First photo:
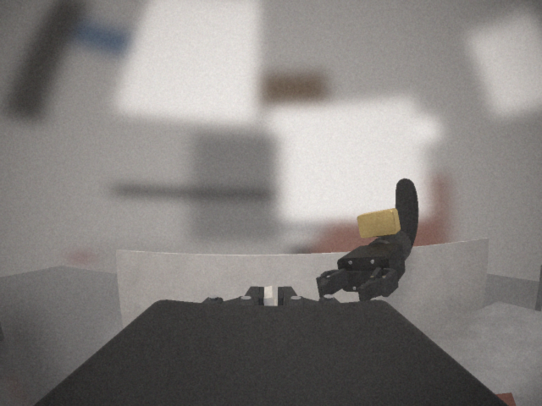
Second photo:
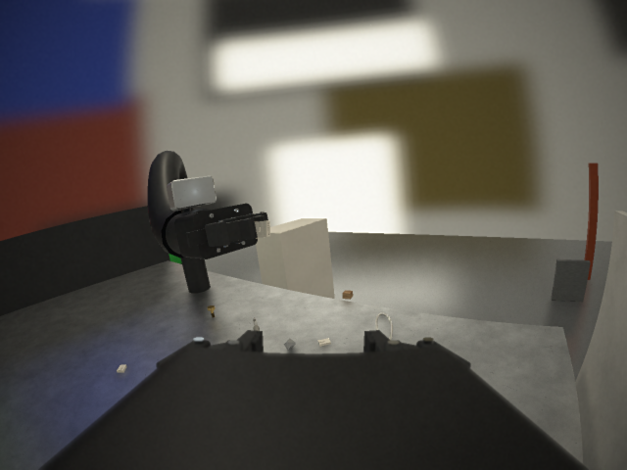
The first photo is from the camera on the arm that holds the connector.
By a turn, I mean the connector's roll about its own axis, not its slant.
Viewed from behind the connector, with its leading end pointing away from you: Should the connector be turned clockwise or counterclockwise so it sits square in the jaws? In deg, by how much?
12° clockwise

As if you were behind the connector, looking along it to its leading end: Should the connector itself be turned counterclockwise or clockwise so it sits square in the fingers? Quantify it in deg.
12° clockwise

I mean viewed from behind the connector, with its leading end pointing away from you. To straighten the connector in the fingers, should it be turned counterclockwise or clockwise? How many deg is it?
12° clockwise
